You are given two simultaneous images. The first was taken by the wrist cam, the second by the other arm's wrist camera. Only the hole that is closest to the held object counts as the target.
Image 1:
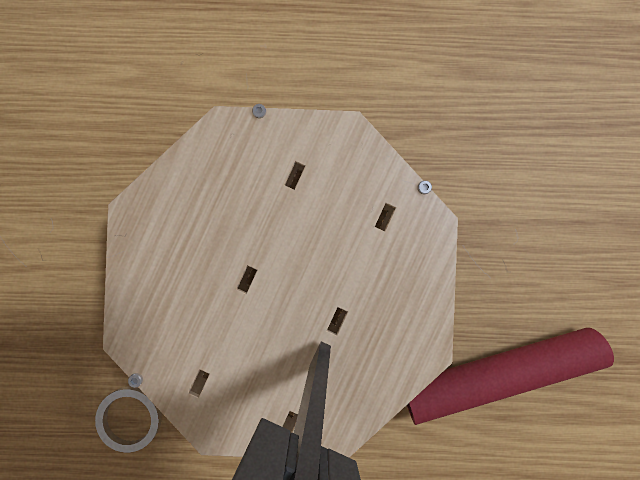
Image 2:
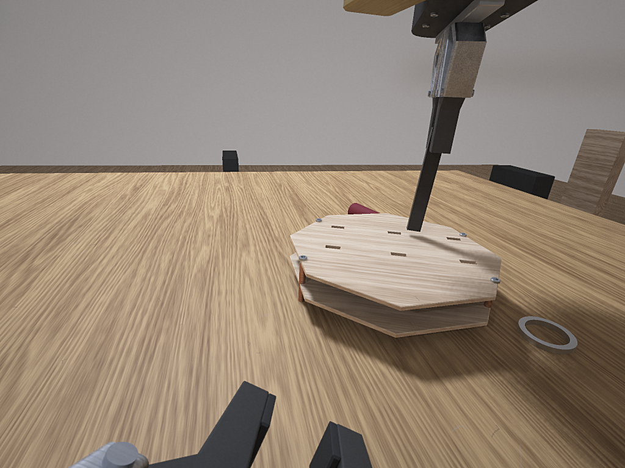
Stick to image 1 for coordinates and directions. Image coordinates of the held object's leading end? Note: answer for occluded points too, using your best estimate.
(320, 355)
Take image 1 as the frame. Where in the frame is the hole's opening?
(337, 321)
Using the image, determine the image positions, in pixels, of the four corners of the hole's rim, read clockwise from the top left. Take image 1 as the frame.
(337, 307), (347, 311), (336, 335), (326, 330)
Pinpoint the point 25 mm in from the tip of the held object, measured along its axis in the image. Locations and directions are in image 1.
(316, 379)
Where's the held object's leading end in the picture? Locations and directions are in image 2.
(413, 229)
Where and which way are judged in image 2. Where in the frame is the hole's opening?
(394, 232)
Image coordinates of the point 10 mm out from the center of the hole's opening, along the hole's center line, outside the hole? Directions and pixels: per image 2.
(396, 222)
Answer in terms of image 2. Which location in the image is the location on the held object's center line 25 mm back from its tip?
(420, 203)
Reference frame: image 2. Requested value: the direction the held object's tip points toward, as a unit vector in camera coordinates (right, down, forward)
[-0.10, 0.90, 0.43]
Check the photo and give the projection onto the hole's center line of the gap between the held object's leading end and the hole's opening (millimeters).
5
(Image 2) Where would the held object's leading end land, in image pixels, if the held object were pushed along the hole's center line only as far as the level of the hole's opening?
(412, 235)
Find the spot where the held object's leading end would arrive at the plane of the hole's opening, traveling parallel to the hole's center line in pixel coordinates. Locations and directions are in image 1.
(320, 351)
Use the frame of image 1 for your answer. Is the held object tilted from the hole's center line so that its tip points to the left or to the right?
right
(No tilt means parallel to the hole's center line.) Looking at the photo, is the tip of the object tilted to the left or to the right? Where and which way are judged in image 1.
To the right.
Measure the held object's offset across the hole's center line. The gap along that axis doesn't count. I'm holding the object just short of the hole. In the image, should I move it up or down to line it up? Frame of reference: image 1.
up
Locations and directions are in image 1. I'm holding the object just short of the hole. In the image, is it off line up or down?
down
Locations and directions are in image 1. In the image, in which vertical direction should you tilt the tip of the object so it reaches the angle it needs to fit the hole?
Down
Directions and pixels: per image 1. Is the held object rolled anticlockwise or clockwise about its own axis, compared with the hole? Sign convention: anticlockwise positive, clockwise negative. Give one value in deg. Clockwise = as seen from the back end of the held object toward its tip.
0.0
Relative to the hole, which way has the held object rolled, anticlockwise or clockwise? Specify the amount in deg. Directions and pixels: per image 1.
0.0 deg
